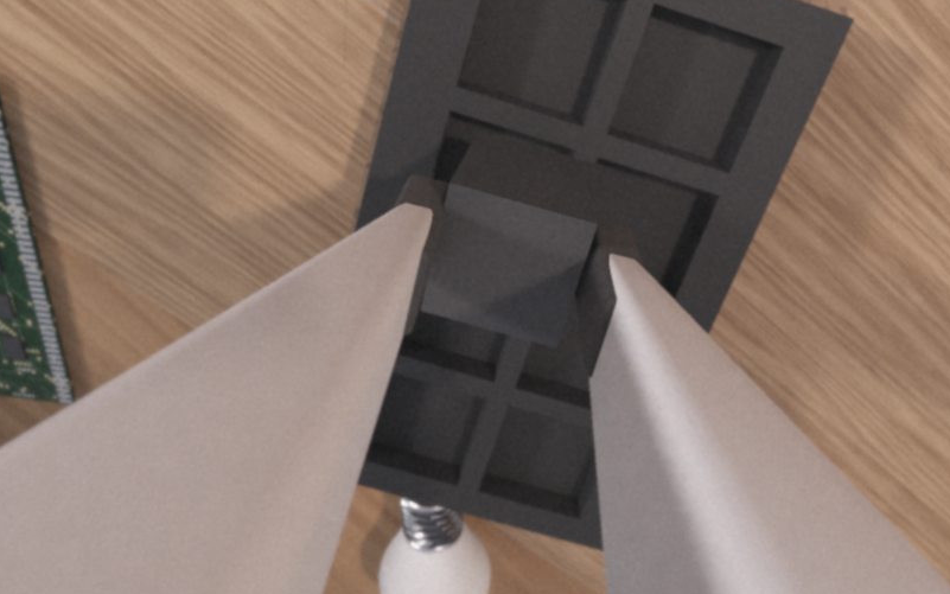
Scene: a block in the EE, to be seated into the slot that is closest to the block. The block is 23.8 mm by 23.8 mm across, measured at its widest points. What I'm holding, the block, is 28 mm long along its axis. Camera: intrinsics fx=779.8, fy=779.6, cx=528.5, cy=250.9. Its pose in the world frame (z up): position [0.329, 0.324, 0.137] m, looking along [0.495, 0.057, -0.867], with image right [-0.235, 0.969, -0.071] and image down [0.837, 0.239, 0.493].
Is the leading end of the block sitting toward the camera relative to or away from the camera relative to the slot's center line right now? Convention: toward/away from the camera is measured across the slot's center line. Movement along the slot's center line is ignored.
Toward
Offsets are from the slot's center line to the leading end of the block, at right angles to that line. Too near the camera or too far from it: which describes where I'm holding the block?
Too near the camera.
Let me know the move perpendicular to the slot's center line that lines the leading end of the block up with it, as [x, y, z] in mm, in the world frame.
[1.9, -6.4, 0.3]
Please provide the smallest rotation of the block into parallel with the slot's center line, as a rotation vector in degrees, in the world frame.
[-3, -4, 0]
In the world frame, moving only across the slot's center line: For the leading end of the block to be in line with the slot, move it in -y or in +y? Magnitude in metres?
0.0064 m -y
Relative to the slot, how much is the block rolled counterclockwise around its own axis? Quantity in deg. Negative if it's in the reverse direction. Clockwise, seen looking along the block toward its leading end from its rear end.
3
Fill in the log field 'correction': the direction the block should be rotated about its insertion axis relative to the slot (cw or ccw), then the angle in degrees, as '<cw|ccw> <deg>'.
cw 3
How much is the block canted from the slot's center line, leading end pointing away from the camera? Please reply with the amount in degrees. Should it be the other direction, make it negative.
-4
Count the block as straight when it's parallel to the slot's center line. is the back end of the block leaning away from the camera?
yes
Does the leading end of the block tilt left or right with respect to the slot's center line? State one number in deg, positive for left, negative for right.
-4
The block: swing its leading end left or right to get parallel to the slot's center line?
Left
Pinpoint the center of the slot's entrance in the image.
[494, 189]
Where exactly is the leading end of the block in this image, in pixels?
[524, 204]
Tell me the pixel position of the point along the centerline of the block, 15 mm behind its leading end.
[515, 236]
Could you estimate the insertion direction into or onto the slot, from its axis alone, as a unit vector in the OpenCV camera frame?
[0.03, -0.38, 0.92]
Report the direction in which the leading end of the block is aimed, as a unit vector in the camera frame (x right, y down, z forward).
[0.11, -0.43, 0.90]
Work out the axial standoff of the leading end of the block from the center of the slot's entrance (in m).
0.0100
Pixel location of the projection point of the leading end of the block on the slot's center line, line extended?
[490, 205]
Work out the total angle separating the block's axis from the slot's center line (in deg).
5
